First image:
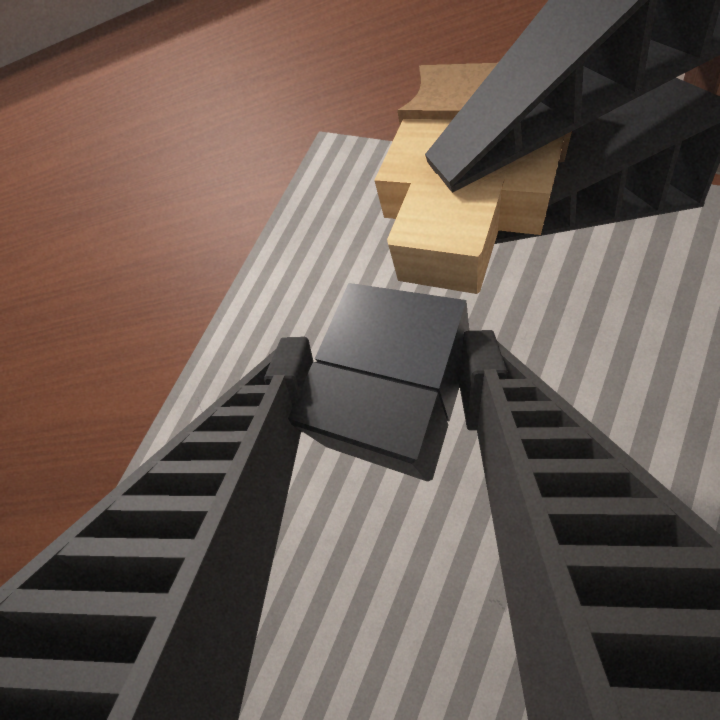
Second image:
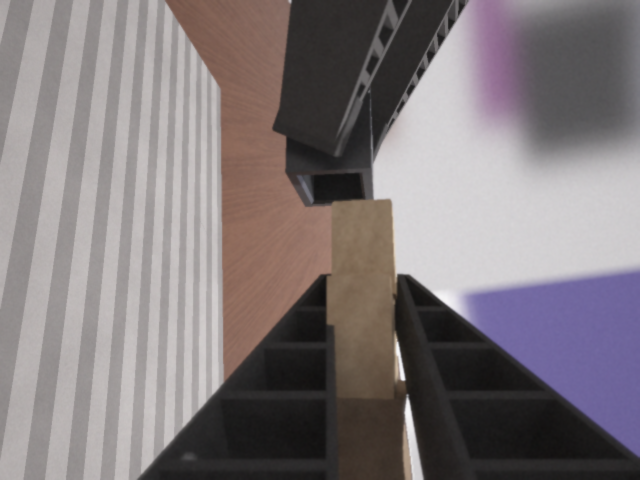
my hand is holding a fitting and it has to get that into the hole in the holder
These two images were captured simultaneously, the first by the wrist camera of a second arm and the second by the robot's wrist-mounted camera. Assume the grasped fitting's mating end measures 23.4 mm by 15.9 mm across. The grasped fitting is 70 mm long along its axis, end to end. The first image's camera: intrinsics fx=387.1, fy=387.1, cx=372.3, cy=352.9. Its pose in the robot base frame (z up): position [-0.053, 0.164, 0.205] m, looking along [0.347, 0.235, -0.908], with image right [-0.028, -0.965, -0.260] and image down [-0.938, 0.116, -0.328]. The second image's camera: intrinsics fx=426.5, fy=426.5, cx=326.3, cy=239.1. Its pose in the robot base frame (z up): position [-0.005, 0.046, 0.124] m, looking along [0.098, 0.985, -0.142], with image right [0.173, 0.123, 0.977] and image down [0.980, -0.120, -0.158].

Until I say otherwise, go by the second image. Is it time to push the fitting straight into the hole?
No. Turn the fitting 3 degrees clockwise, as seen from its tail end. Move the fitting 9.1 mm left and 5.4 mm away from the camera. Then guide it straight in.

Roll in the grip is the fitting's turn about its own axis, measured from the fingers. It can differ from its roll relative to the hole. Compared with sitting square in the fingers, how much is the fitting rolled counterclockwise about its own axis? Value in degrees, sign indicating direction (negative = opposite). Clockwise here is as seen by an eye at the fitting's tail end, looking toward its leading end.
10

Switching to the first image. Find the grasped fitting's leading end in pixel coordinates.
(433,270)

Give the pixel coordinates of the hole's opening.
(412,316)

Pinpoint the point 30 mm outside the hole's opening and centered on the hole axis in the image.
(442,232)

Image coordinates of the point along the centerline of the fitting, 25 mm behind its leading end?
(459,198)

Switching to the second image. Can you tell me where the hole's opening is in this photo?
(334,189)

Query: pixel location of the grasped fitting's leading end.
(365,212)

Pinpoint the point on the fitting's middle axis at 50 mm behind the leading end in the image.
(369,396)

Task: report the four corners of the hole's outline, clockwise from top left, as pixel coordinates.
(300,176), (359,173), (363,201), (313,203)

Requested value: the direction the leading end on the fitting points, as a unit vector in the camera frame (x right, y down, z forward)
[0.00, -0.97, 0.23]

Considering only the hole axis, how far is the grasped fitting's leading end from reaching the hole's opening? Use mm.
9.0 mm

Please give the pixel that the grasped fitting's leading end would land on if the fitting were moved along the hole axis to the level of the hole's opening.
(364,182)

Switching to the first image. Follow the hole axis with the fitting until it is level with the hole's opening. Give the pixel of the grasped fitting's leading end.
(423,298)

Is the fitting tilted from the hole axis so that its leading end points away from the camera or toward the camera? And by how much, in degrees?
0 degrees

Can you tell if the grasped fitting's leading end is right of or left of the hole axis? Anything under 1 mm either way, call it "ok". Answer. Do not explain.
right

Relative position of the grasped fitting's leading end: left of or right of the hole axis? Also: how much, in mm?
right, 1.2 mm
